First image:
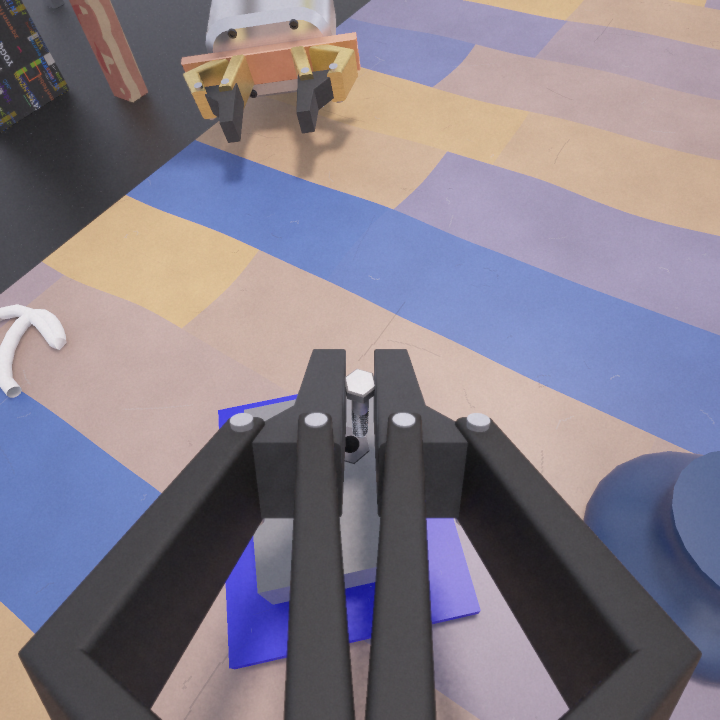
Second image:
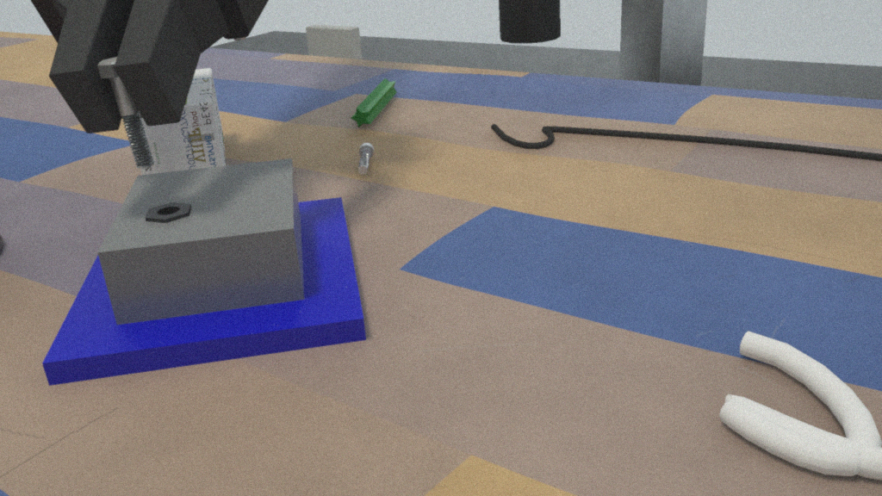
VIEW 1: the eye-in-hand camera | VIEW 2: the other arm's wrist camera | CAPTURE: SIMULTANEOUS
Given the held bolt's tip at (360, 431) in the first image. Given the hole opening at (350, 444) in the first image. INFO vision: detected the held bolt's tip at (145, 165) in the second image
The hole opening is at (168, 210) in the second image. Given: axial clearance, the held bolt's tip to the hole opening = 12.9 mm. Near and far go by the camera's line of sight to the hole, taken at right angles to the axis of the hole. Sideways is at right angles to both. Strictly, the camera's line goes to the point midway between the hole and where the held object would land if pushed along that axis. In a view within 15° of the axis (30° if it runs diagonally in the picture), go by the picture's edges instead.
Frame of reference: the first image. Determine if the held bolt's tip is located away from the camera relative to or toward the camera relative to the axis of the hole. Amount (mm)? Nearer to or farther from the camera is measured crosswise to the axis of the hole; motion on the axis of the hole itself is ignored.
toward, 2 mm
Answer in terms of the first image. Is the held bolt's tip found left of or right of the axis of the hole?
right
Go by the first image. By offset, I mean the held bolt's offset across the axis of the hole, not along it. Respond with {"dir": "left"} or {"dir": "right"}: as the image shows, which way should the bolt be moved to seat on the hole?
{"dir": "left"}
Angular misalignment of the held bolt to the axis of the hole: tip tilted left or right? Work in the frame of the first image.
left
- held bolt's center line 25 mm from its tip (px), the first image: (360, 389)
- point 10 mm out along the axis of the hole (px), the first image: (347, 430)
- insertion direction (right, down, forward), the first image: [0.07, 0.55, 0.83]
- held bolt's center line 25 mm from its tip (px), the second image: (118, 74)
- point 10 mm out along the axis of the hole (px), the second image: (160, 176)
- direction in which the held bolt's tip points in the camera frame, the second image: [0.13, 0.90, 0.42]
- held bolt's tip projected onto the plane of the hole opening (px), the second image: (155, 209)
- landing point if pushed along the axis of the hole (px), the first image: (362, 448)
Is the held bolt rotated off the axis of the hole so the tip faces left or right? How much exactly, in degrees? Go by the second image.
right, 3.6 deg
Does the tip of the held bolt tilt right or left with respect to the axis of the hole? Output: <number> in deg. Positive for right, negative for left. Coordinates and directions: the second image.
3.6
